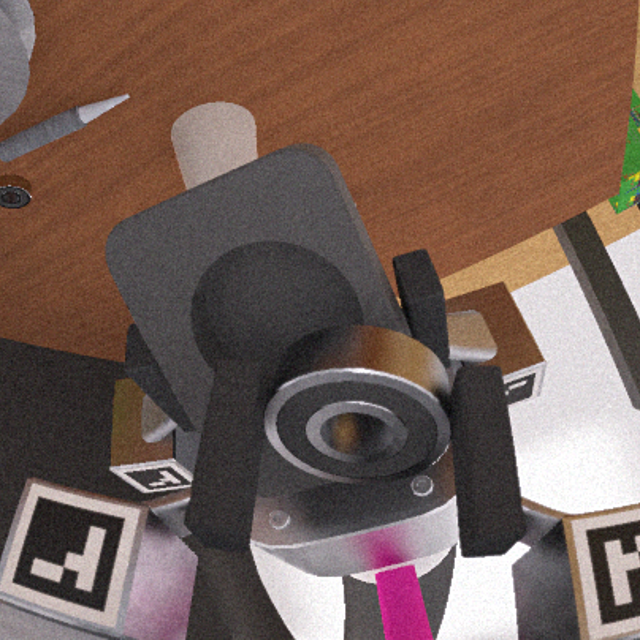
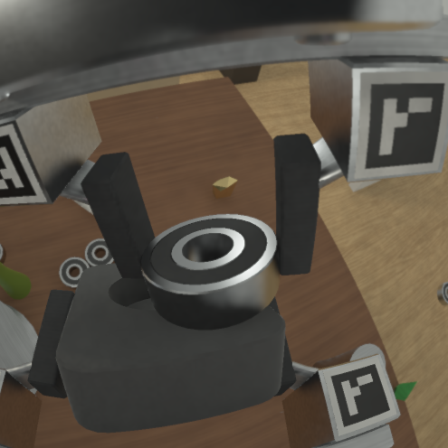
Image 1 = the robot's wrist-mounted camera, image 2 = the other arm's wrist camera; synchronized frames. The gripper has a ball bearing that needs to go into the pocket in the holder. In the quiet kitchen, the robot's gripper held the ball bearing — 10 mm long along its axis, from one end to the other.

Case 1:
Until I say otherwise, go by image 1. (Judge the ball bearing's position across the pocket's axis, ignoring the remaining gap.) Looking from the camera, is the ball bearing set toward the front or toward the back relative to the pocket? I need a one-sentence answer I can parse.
It is set toward the back.

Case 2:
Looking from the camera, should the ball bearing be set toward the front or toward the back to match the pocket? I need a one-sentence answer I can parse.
It should be set toward the front.

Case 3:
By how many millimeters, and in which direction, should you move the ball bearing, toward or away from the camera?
6.5 mm toward the camera

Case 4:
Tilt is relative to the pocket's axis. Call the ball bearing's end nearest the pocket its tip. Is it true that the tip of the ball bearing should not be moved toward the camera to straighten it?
Yes

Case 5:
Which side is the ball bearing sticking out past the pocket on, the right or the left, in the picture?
right

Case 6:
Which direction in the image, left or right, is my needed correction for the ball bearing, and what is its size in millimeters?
Left, 16.0 mm
